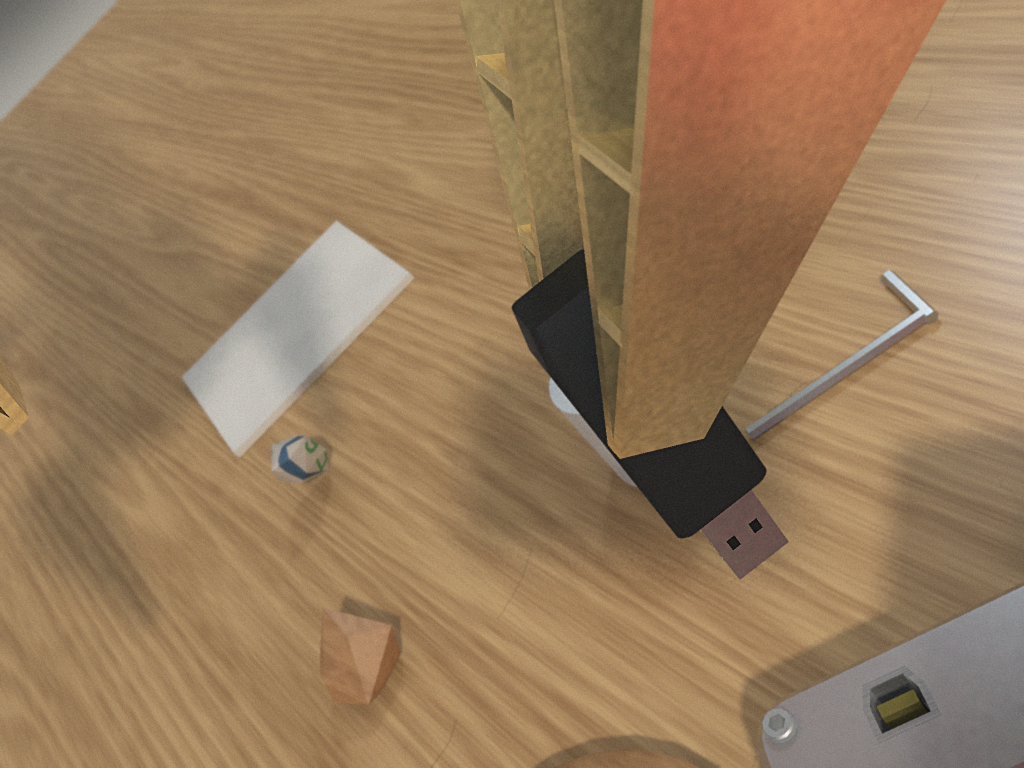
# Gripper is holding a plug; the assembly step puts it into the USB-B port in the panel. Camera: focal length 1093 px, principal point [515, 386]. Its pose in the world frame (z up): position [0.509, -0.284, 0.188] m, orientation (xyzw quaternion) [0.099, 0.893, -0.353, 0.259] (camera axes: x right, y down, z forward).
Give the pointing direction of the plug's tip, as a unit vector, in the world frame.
[-0.05, 0.19, -0.98]
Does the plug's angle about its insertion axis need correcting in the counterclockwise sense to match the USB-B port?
No.
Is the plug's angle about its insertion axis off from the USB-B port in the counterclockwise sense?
Yes.
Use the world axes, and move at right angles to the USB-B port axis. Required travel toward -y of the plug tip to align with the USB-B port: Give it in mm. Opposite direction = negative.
-1
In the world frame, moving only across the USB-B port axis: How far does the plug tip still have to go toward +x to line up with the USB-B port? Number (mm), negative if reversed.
-3
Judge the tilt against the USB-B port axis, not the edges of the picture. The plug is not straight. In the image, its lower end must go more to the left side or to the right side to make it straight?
left
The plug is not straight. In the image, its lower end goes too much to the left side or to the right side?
right
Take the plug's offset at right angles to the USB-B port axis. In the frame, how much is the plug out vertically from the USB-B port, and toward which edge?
1 mm, toward the top edge
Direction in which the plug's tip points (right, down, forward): [0.56, 0.69, 0.45]
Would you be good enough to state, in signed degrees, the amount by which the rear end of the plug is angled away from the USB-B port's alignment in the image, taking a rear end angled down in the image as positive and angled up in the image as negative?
-11°
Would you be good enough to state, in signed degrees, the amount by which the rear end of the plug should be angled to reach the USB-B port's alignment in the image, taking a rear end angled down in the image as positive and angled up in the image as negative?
+11°
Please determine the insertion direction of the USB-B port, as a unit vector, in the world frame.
[0.00, 0.00, -1.00]
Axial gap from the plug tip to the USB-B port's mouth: 49 mm
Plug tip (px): [752, 547]
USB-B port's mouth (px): [896, 701]
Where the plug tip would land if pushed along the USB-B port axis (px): [875, 698]
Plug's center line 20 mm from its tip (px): [677, 447]
